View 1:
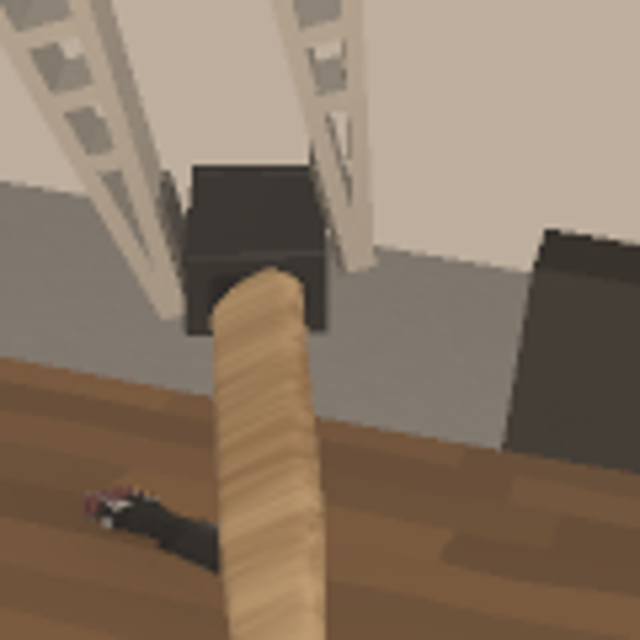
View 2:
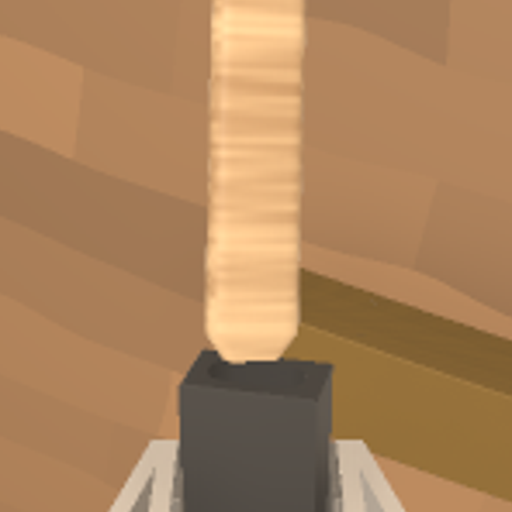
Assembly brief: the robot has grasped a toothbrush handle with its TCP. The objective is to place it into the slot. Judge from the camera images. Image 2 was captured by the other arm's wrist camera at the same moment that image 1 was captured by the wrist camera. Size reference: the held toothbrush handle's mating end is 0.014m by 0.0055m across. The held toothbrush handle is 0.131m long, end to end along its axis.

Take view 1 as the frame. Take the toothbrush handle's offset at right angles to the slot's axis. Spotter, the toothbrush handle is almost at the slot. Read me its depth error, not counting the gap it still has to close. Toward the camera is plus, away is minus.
+3 mm
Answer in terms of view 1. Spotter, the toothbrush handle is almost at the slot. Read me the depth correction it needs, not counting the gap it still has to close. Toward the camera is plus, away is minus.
-3 mm
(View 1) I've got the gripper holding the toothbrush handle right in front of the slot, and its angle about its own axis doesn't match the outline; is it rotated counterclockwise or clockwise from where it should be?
It's rotated 30.3° counterclockwise from where it should be.
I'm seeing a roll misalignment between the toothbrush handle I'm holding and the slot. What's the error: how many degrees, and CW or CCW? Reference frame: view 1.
30.3° CCW
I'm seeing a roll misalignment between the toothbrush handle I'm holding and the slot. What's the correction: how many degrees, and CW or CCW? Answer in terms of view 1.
30.3° CW
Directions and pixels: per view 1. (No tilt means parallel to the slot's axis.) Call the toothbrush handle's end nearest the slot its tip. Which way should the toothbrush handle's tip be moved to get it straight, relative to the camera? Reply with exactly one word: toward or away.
away
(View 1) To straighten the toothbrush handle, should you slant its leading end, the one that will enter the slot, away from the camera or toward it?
away
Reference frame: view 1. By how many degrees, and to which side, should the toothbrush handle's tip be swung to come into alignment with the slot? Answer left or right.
3.2 degrees, right
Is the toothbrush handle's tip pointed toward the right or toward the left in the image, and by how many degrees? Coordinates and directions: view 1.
Toward the left, 3.2°
